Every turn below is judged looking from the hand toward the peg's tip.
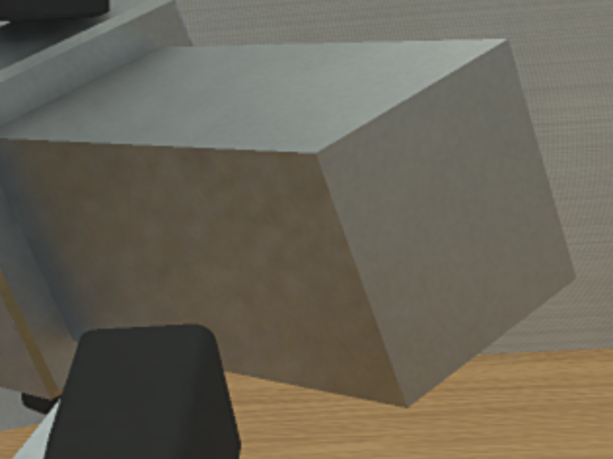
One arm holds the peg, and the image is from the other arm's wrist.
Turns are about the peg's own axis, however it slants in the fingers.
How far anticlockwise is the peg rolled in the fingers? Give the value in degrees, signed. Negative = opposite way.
-20
